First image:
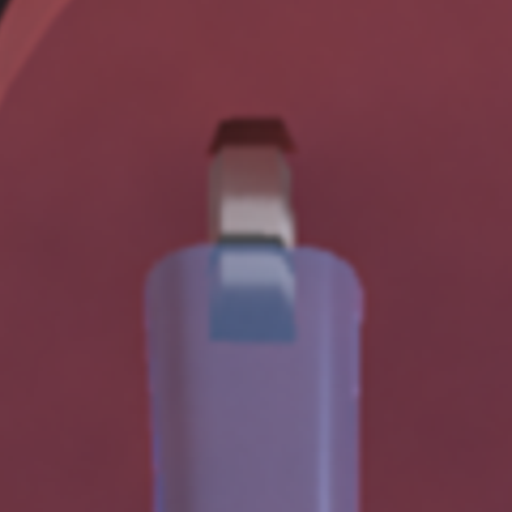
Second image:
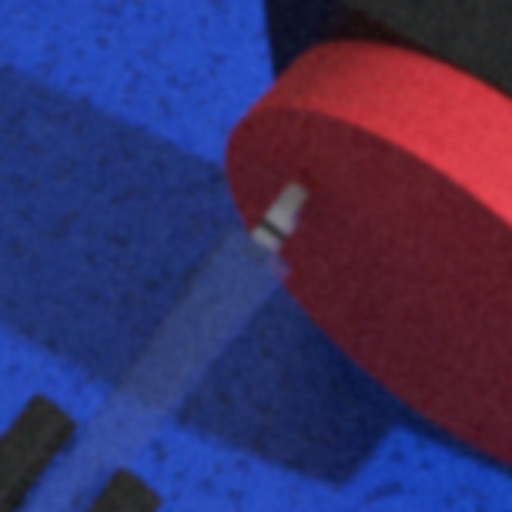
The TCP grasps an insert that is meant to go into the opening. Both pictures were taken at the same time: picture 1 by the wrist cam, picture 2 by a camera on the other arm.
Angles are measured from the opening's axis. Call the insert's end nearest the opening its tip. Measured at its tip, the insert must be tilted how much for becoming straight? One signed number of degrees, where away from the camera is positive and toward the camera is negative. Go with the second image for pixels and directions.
+16°
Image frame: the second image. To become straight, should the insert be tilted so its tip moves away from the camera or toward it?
It should be tilted so its tip moves away from the camera.
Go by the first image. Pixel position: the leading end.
(249, 158)
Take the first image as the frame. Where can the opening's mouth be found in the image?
(251, 136)
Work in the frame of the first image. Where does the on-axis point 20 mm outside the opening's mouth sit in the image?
(265, 286)
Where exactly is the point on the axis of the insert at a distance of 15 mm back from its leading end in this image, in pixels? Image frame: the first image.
(252, 324)
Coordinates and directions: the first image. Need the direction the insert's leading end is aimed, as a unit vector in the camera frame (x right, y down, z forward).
[0.02, -0.55, 0.84]
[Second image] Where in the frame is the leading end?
(301, 189)
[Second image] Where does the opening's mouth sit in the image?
(311, 179)
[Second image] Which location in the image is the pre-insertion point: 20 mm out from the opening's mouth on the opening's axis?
(242, 256)
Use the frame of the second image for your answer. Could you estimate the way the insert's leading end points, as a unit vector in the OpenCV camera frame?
[0.60, -0.75, 0.26]
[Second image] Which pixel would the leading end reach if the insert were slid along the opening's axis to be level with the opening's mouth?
(310, 179)
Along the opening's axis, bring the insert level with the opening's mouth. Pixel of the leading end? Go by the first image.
(247, 138)
